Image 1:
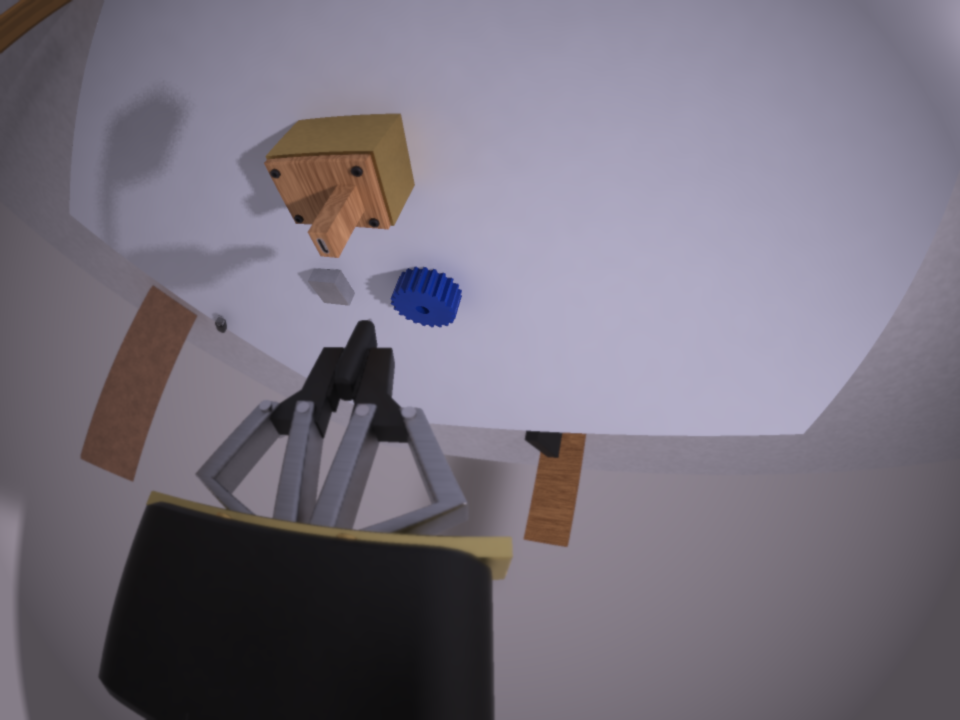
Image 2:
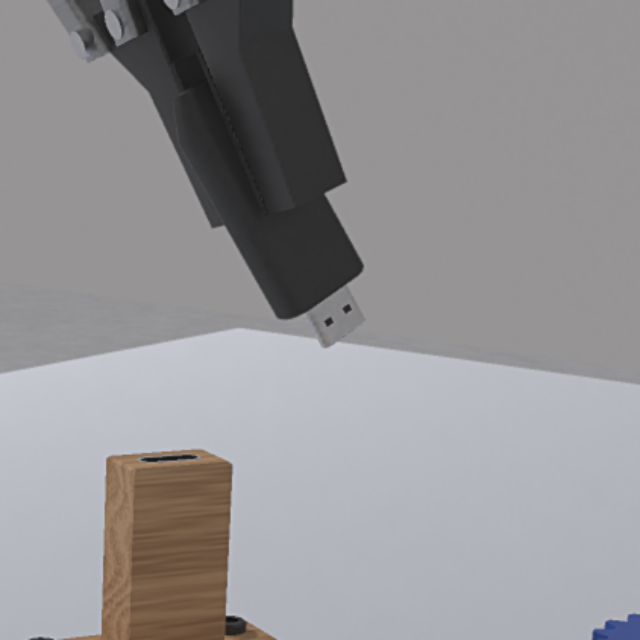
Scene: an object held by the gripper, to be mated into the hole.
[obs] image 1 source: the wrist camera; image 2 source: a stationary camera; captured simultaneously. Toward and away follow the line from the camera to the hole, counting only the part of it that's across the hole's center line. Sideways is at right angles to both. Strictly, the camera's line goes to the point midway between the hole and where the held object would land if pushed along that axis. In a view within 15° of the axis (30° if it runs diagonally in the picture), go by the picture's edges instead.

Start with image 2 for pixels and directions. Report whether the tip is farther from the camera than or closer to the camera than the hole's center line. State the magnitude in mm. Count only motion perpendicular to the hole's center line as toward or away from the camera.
32.0 mm farther
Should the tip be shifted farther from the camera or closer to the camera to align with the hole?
closer
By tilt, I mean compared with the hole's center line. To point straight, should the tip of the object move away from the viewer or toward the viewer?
toward
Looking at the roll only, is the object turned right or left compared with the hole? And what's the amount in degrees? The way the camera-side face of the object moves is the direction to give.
0°
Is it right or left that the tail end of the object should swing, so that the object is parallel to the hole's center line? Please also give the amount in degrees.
32° right
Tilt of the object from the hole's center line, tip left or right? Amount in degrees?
32° right
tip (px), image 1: (371, 326)
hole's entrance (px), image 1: (322, 246)
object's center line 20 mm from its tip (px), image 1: (359, 352)
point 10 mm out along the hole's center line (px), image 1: (312, 265)
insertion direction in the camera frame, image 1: [0.21, -0.89, 0.40]
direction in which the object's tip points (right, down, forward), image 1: [-0.01, -0.59, 0.81]
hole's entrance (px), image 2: (169, 458)
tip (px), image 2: (344, 334)
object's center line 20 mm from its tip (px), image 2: (280, 219)
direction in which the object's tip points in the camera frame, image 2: [0.51, 0.83, 0.24]
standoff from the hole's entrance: 13.0 mm
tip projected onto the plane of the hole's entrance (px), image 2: (339, 419)
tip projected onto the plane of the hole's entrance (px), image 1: (380, 302)
